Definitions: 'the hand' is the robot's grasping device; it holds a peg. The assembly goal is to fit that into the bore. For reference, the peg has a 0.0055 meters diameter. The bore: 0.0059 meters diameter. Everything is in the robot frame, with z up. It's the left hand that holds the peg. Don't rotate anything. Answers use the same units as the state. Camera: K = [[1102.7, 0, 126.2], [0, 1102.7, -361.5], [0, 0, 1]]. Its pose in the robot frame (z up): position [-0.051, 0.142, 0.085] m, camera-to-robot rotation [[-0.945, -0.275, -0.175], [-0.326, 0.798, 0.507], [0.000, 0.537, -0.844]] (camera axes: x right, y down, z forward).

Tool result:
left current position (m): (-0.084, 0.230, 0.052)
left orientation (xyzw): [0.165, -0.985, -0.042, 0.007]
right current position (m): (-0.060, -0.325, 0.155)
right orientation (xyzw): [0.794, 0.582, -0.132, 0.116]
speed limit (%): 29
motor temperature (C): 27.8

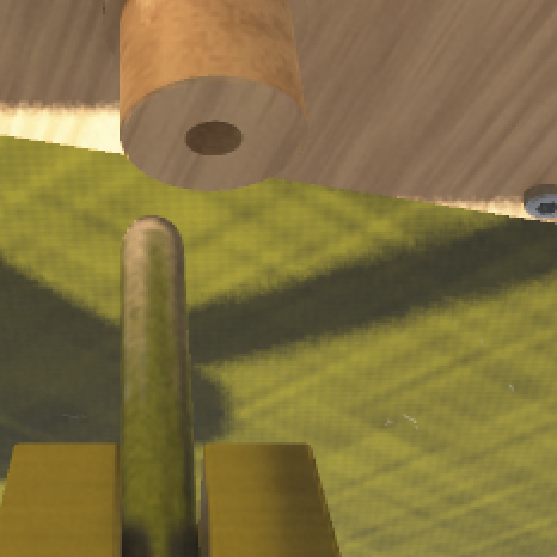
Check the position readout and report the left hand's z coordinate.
0.052 m
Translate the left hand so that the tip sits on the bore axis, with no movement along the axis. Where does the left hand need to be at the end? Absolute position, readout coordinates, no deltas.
(-0.092, 0.234, 0.052)
